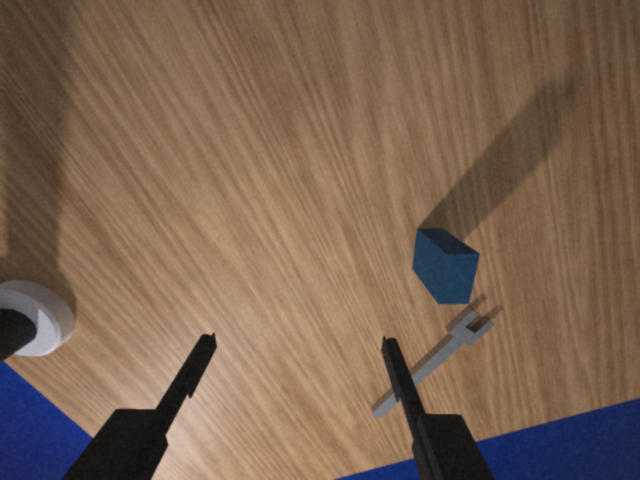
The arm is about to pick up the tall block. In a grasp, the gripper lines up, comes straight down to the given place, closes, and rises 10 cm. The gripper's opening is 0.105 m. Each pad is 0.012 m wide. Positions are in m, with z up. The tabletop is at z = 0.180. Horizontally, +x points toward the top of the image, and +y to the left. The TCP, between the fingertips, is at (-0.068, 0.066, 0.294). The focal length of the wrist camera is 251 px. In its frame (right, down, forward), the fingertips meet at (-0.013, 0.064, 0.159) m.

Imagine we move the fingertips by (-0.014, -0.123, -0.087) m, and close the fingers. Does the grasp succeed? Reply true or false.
false
